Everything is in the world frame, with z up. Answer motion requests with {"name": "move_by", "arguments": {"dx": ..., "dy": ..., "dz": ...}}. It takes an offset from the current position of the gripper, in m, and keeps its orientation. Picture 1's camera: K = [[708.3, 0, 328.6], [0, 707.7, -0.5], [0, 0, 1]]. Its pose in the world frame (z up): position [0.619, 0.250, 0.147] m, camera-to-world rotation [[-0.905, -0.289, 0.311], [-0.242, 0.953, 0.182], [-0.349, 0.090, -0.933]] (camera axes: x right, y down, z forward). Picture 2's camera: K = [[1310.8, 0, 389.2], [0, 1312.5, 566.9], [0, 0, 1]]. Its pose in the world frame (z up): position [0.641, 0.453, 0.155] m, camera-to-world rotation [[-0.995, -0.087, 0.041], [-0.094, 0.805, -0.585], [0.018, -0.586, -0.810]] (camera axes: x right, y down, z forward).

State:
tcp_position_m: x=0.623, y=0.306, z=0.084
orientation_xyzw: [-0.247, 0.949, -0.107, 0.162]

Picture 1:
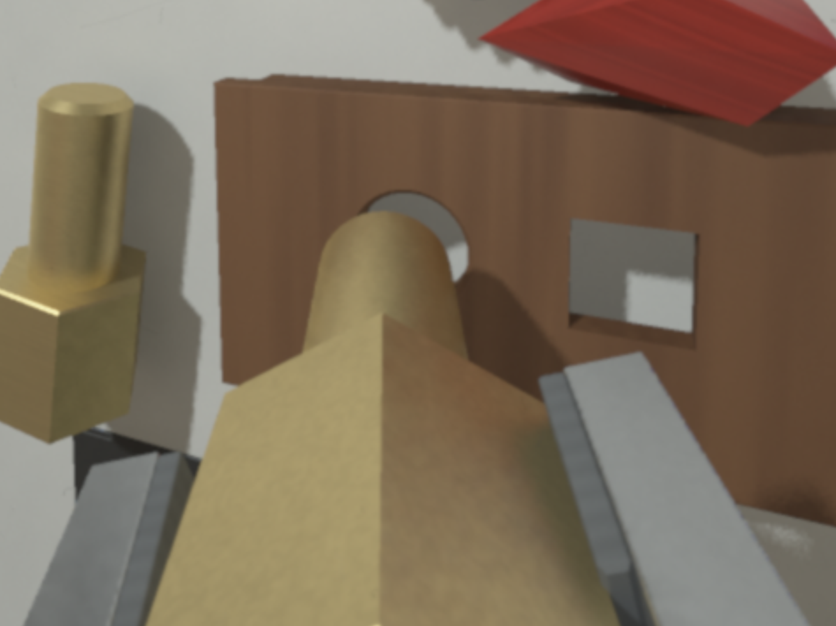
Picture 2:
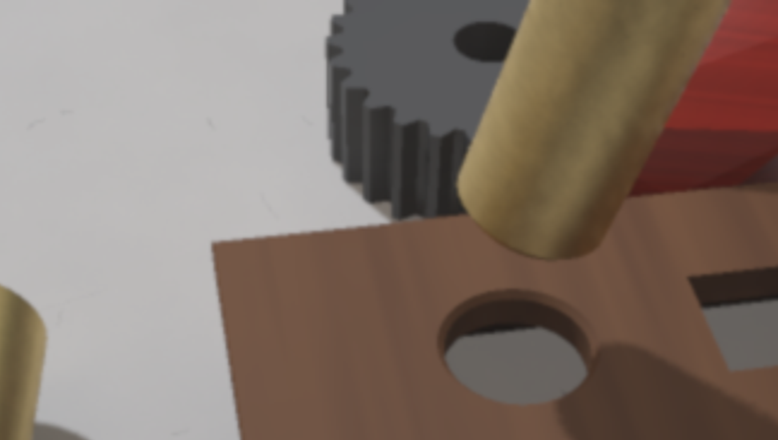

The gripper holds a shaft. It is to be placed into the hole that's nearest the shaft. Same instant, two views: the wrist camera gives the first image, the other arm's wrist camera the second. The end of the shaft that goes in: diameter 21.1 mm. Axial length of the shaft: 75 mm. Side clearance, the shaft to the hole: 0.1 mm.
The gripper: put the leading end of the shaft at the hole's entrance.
{"name": "move_by", "arguments": {"dx": -0.001, "dy": 0.005, "dz": -0.019}}
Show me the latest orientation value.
[-0.247, 0.949, -0.107, 0.162]
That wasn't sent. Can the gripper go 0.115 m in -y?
{"name": "move_by", "arguments": {"dx": 0.000, "dy": -0.115, "dz": 0.000}}
